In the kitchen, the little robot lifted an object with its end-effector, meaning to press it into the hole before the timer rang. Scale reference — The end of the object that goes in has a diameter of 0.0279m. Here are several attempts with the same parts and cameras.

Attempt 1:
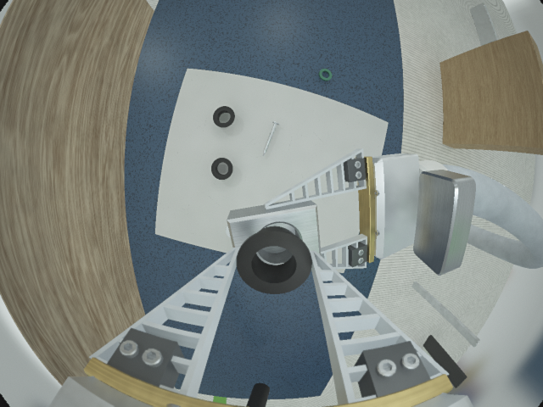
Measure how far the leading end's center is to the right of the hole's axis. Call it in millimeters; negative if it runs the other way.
-3.0

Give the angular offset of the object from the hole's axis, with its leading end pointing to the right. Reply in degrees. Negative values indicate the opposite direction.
8

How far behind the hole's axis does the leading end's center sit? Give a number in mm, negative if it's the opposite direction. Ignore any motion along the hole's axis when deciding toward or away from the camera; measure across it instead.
-4.9

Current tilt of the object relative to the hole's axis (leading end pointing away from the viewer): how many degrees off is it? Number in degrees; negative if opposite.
-2

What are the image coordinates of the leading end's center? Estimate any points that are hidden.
(274, 248)

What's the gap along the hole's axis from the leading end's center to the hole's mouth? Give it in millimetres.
13.8 mm

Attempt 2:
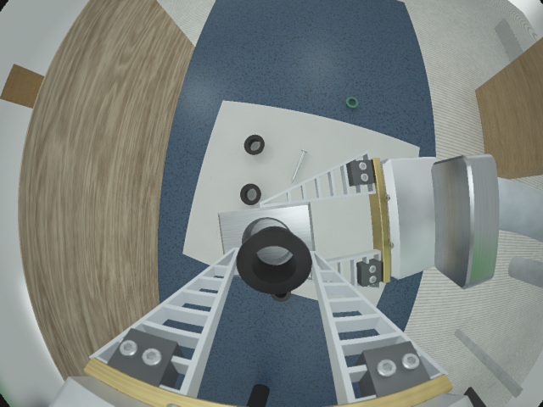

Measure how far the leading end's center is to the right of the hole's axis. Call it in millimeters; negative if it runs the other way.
5.0

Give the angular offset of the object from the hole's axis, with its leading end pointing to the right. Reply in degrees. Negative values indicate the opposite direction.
-5

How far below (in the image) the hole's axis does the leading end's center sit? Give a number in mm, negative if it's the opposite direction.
1.9

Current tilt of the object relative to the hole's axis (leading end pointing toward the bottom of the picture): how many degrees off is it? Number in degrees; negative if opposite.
-16

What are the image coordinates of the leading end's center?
(274, 248)

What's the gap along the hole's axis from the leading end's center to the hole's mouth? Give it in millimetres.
Can't tell exactly when looking along the axis: probably 0 to 10 mm. A side view would help.
